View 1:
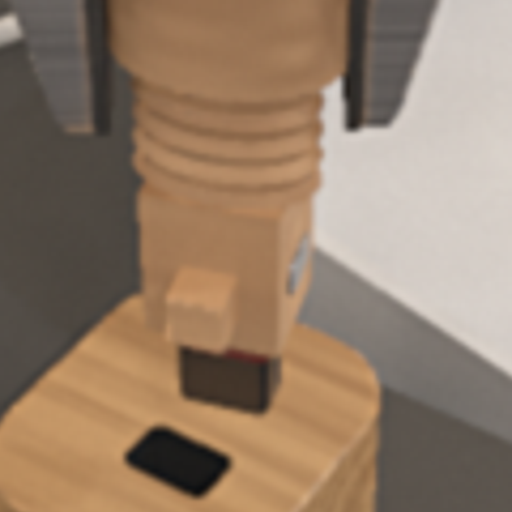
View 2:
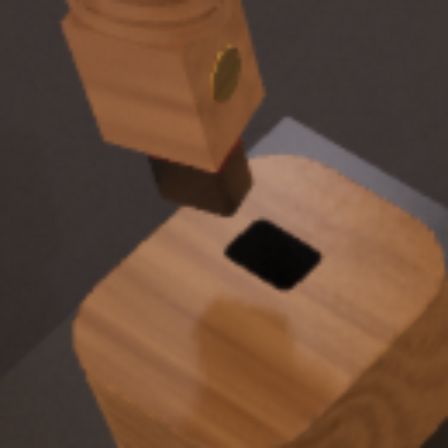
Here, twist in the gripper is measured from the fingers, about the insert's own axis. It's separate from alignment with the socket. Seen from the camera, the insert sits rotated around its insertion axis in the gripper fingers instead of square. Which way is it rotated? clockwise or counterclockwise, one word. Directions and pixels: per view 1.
clockwise
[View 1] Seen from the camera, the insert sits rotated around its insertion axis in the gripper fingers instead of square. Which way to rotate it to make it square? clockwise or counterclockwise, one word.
counterclockwise
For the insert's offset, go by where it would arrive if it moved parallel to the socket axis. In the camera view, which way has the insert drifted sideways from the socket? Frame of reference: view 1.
To the right
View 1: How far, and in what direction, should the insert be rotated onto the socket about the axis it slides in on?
16 degrees clockwise
